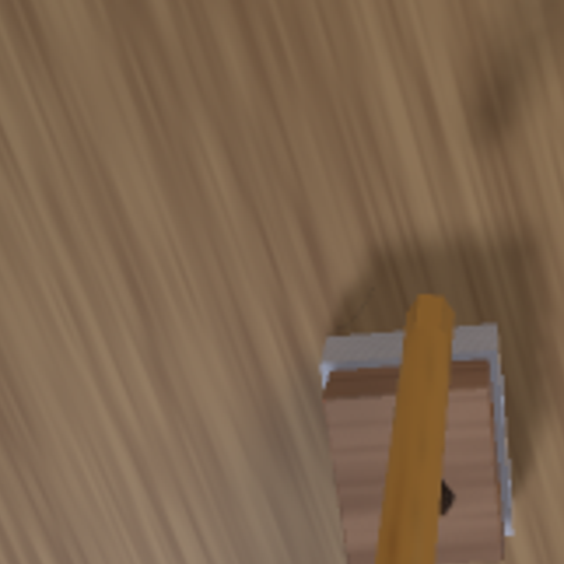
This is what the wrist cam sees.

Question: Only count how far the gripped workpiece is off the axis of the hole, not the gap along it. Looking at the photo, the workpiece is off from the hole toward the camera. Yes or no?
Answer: Yes

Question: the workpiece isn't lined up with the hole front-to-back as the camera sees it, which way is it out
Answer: forward, toward the camera

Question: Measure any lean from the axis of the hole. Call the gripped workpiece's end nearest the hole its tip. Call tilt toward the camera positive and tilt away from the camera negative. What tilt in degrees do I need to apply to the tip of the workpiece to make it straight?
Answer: -8°
